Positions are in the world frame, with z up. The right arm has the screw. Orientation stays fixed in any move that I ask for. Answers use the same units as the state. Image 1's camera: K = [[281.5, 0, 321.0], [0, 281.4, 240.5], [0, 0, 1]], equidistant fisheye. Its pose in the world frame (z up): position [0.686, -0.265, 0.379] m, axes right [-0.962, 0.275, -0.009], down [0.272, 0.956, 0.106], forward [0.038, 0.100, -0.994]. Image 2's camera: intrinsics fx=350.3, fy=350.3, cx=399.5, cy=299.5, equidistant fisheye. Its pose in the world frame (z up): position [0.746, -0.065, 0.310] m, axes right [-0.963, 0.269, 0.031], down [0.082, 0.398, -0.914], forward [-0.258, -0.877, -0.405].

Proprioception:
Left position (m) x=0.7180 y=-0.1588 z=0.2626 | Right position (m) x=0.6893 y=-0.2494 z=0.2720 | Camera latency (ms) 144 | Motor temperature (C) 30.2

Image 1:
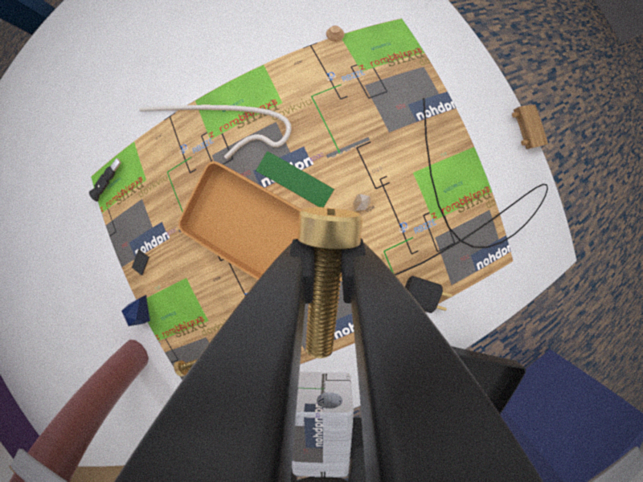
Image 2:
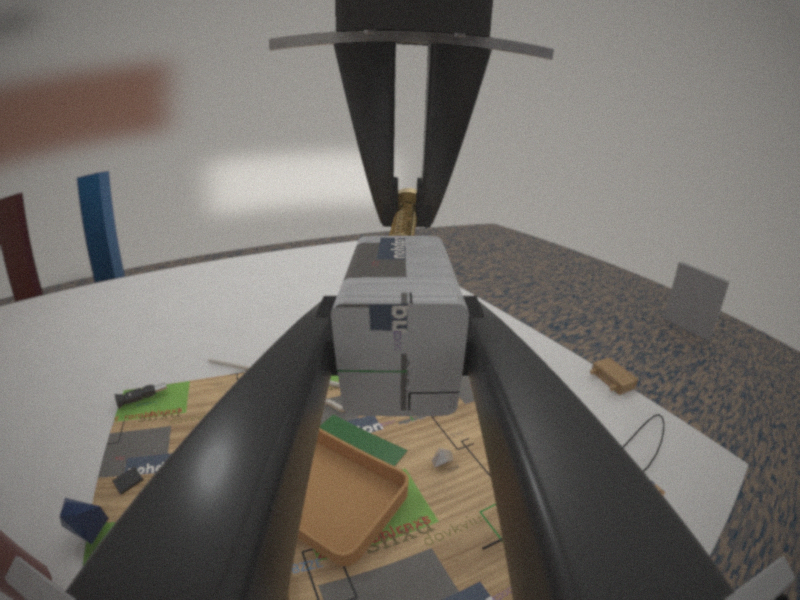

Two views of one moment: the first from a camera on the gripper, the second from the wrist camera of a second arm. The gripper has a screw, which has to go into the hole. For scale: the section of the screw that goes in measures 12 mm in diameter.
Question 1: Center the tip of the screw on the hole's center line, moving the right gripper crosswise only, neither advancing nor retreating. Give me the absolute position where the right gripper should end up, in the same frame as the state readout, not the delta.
x=0.6849 y=-0.2481 z=0.2747
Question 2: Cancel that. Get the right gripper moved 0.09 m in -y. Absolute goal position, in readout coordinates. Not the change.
x=0.6893 y=-0.3394 z=0.2720
